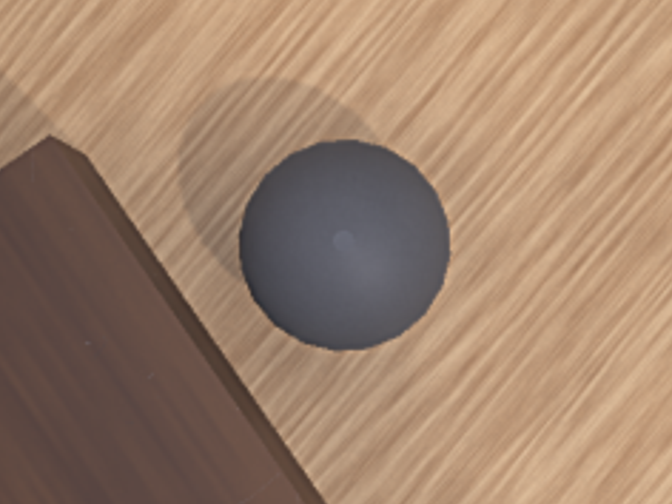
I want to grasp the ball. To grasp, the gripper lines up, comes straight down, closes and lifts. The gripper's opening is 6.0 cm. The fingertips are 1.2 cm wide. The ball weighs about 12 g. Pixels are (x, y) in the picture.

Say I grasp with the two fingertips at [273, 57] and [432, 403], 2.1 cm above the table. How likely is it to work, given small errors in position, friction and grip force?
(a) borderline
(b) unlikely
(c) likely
a
